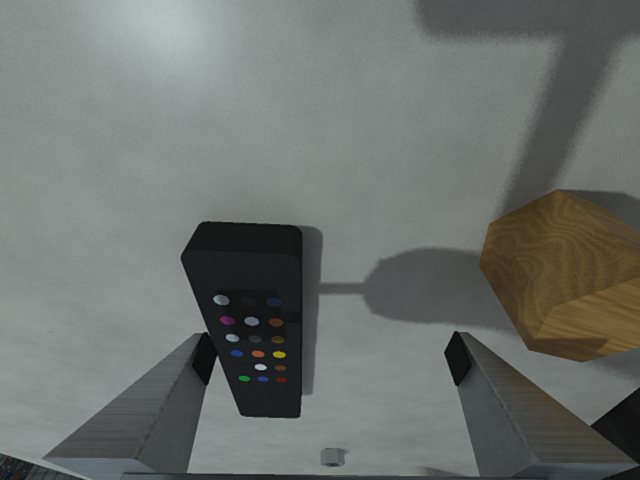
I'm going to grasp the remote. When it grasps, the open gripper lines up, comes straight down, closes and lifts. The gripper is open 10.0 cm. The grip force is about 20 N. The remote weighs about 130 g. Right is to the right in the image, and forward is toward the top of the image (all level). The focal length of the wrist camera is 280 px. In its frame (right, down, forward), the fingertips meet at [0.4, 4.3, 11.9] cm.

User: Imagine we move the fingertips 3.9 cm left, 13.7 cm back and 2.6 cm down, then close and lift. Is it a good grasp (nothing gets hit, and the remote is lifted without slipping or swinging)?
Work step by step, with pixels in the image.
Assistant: Open fingertips: [216, 401] and [338, 402]
Their height above the table: 1.0 cm
Way in: clear.
The fingers overlap it by 0.9 cm from their tips.
Width at the pads: 4.7 cm
Once gripped, the pads press on it head-on.
Weight: about 130 g
Center of mass: [262, 348], 8.4 cm horizontally from the middle of where it's gripped
The pads can hold that.
Answer: Yes.
